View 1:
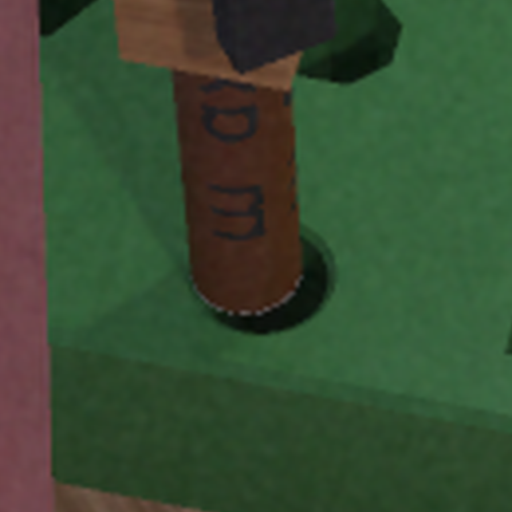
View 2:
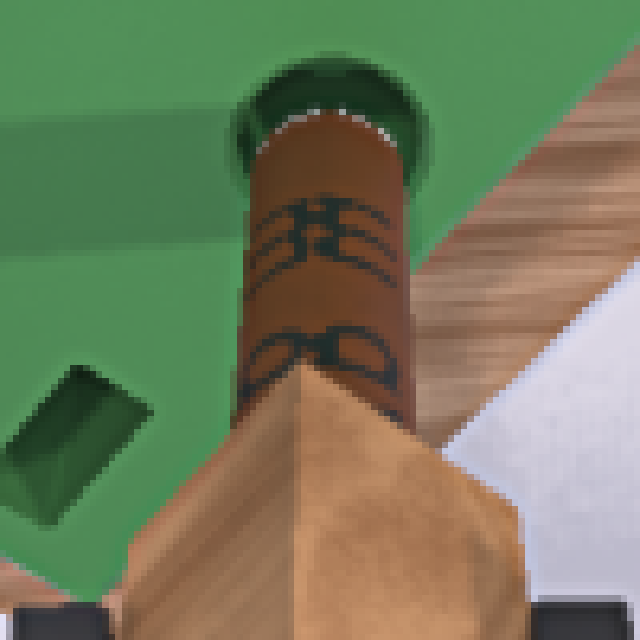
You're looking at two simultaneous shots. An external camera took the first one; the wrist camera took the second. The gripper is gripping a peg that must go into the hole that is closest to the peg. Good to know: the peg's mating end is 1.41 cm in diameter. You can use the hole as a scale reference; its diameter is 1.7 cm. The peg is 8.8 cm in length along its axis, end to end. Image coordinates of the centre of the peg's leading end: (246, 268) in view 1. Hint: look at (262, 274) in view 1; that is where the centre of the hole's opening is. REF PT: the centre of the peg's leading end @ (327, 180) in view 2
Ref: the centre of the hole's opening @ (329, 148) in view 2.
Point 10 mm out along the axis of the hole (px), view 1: (259, 230)
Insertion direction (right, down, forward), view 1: [-0.08, 0.57, 0.82]
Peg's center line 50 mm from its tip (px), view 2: (323, 506)
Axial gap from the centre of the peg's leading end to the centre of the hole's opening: 2 mm
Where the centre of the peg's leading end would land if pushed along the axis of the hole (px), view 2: (327, 168)
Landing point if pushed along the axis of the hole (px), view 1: (247, 279)
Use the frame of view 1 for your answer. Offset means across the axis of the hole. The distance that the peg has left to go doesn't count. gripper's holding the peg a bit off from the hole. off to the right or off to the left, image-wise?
to the left
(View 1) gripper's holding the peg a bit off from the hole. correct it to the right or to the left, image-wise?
to the right
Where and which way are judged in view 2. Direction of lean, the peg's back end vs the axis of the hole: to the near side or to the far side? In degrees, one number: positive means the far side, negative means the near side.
0.1
